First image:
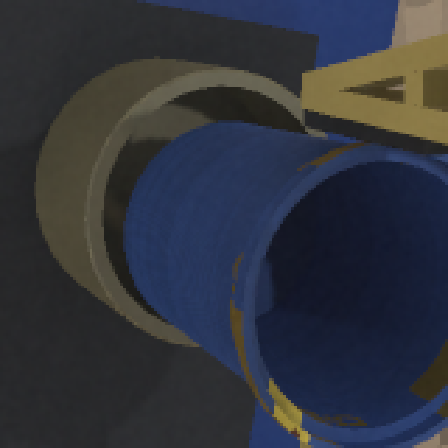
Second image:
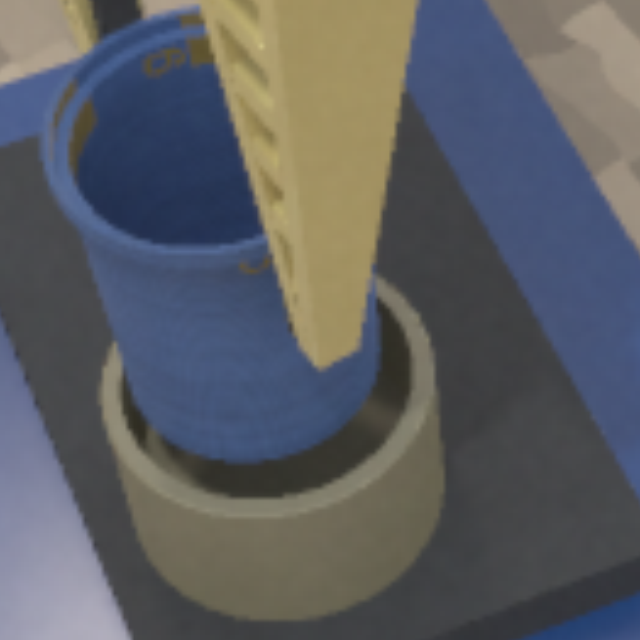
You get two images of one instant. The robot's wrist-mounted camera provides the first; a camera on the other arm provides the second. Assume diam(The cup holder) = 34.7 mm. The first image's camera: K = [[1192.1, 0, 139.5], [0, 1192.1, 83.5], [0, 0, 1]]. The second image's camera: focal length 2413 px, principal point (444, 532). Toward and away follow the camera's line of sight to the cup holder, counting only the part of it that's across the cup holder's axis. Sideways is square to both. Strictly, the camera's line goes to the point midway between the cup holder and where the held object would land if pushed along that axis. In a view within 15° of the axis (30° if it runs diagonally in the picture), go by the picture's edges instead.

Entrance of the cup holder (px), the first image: (218, 209)
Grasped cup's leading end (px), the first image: (223, 227)
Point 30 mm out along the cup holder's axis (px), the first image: (330, 256)
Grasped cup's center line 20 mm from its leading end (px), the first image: (294, 259)
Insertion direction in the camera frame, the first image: [-0.37, -0.08, 0.92]
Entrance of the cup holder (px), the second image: (266, 376)
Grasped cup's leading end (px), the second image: (253, 357)
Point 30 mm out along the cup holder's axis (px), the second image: (234, 210)
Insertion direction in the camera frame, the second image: [0.05, 0.54, 0.84]
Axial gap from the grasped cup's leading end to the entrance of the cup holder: 1 mm
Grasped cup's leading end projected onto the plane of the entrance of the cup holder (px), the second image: (255, 364)
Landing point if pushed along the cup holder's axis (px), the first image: (219, 225)
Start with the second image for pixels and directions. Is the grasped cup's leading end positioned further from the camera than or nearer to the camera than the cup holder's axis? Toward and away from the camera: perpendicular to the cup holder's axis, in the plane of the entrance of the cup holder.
Further
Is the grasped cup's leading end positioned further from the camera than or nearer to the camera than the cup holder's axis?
Further
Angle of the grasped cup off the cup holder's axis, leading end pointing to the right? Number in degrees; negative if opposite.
0
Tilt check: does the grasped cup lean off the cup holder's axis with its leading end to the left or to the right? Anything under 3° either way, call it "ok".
ok
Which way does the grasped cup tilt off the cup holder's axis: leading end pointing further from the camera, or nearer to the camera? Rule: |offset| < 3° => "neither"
neither
